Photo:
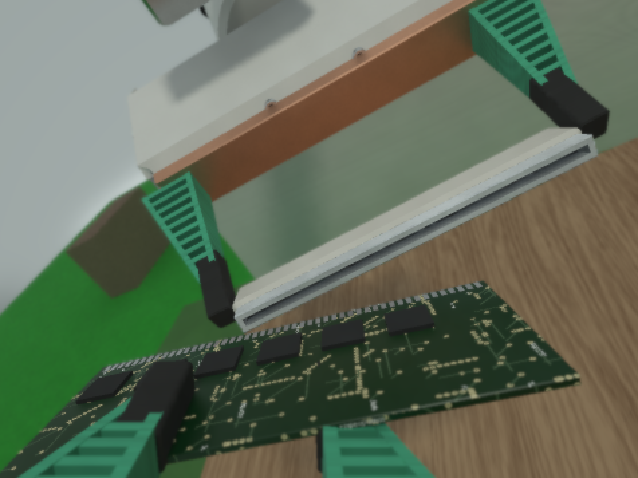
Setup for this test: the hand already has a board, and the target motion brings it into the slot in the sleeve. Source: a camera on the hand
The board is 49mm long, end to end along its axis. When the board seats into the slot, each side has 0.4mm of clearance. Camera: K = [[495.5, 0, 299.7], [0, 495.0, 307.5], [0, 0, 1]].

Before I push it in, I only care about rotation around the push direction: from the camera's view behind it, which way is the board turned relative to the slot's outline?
Clockwise

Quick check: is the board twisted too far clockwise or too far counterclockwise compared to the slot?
clockwise

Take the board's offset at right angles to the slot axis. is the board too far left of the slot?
yes

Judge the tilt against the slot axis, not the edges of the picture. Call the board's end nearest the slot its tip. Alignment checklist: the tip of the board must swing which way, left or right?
left

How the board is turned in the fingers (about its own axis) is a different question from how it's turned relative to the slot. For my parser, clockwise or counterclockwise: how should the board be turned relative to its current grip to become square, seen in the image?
clockwise

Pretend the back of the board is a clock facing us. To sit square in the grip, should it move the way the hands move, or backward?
It should move the way the hands move, 15.0°.

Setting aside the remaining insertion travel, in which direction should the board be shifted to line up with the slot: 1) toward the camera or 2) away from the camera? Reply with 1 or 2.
1

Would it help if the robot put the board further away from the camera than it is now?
No
